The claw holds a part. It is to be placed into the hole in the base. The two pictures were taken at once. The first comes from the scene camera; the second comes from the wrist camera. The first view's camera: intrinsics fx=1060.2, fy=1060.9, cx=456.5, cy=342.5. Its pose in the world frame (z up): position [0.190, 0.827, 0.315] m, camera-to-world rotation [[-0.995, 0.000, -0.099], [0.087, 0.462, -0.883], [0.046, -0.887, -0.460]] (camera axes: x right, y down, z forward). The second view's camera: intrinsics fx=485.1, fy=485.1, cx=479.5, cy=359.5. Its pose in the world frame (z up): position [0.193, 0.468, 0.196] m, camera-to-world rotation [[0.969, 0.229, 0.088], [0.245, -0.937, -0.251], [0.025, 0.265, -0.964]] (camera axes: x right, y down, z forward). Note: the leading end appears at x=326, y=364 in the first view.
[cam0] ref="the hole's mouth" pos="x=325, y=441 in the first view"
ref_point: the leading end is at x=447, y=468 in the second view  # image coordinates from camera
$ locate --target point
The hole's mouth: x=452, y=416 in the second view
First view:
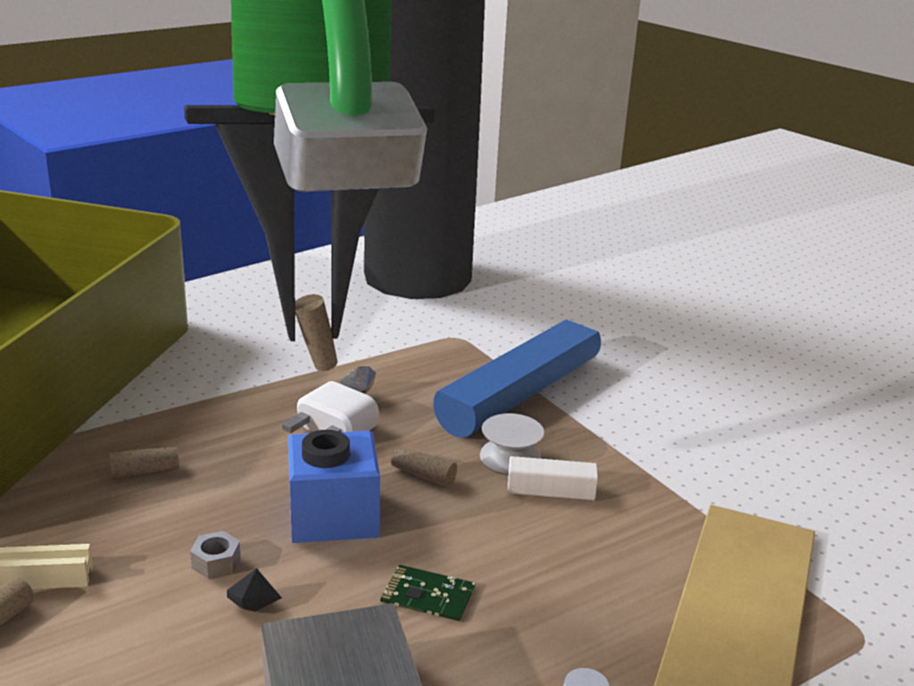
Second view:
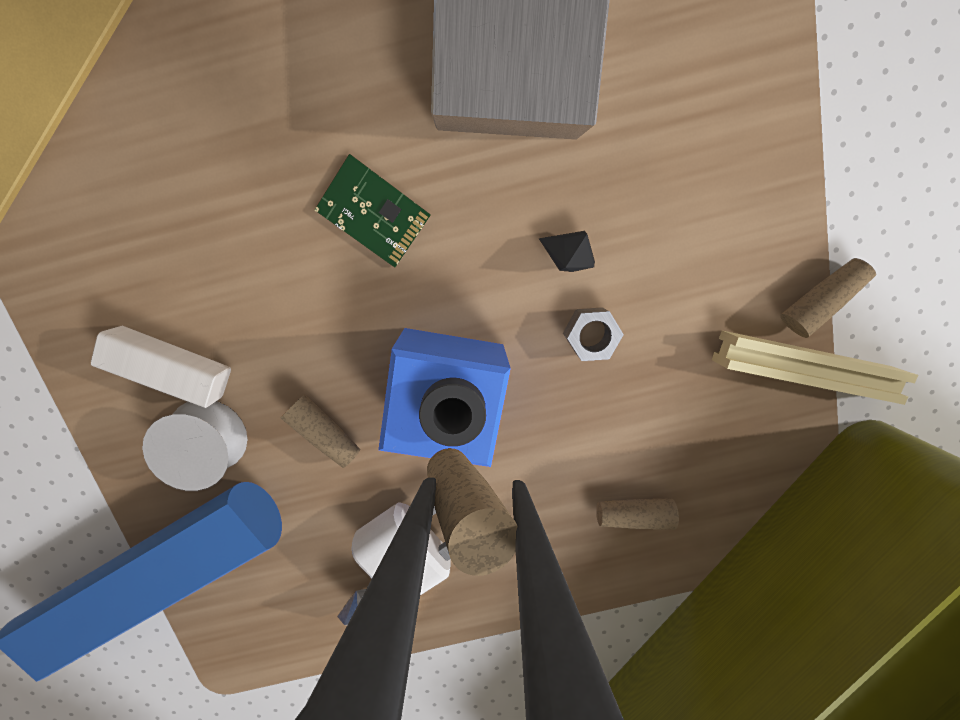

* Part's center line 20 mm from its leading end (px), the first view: x=315, y=327
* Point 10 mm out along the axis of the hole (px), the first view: x=325, y=423
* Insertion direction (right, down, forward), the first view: [-0.05, 0.89, 0.46]
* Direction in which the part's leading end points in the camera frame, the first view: [0.16, 0.81, 0.57]
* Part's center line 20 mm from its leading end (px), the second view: x=467, y=507
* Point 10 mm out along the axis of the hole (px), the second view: x=451, y=428
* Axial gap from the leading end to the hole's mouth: 43.3 mm
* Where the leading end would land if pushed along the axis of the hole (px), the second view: x=452, y=405
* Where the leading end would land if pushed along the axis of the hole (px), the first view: x=327, y=446
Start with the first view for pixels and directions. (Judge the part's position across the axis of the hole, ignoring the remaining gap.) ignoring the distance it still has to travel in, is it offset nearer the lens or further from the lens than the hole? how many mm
nearer the lens, 3.7 mm
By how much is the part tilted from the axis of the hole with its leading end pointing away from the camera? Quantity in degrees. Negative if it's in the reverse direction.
6
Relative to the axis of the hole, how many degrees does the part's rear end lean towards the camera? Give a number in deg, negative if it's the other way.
6
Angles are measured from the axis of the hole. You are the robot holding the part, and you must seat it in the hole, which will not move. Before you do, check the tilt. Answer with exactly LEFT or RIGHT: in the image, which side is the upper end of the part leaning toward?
LEFT
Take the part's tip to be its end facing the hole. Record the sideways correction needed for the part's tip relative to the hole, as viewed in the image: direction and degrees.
Left, 13°
